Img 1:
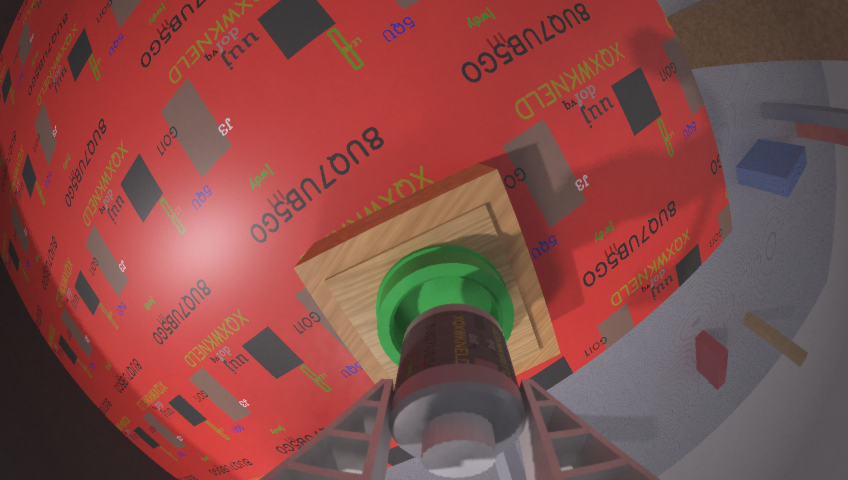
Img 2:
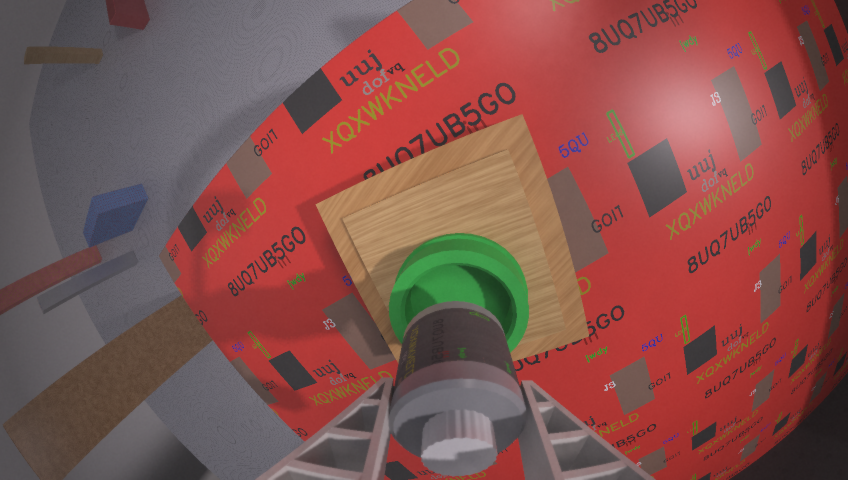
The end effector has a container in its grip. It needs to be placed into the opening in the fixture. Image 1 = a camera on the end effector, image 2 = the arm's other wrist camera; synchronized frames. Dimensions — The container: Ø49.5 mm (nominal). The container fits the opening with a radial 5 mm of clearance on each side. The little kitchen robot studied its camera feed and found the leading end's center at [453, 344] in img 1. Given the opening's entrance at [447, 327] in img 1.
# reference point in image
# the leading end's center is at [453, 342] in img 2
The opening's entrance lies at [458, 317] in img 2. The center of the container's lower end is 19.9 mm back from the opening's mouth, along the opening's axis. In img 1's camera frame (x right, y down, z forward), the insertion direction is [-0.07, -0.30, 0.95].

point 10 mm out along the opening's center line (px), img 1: [449, 338]
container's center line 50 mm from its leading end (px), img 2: [457, 421]
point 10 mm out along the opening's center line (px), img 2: [456, 327]
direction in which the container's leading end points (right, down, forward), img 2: [0.05, -0.30, 0.95]
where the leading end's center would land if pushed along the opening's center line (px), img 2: [456, 321]
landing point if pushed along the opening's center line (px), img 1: [448, 323]

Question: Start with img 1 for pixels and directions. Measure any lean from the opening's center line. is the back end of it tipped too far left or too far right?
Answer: left

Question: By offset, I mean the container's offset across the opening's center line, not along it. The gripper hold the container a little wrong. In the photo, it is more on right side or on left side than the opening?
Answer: Right side

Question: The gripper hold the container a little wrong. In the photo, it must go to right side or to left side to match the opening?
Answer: Left side

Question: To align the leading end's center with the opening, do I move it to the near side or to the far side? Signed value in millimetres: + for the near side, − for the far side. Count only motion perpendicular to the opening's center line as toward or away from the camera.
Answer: -3

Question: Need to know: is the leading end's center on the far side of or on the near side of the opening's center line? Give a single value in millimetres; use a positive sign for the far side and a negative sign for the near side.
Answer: -3

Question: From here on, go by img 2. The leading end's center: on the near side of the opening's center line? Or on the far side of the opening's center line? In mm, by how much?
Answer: far side, 3 mm

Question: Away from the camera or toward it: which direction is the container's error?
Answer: Away from the camera.
